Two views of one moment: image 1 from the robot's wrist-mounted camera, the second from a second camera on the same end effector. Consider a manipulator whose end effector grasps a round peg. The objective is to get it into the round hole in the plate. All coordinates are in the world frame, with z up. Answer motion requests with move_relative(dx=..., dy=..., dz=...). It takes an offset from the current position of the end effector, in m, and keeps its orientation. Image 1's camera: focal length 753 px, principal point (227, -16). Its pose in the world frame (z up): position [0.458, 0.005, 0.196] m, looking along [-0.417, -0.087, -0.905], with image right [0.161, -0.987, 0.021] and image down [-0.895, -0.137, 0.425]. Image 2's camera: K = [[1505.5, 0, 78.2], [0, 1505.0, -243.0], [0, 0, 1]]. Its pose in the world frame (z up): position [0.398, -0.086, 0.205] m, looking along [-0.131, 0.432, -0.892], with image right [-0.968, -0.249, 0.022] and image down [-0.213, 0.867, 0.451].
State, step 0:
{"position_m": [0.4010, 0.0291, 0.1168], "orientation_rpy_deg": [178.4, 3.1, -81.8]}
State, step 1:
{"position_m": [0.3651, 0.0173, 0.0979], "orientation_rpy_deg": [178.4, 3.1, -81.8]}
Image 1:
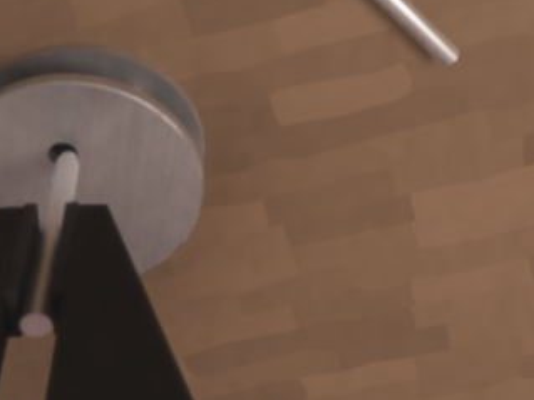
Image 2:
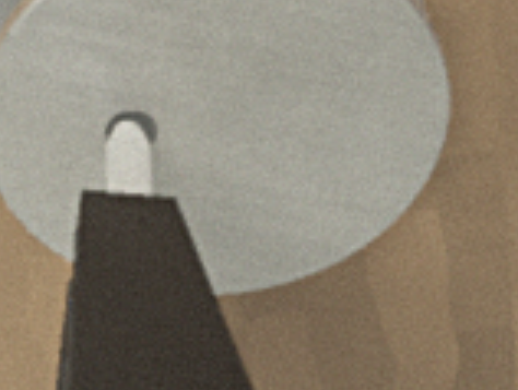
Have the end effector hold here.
move_relative(dx=0.0000, dy=0.0000, dz=0.0000)
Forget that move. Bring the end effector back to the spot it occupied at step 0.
move_relative(dx=0.0359, dy=0.0118, dz=0.0189)
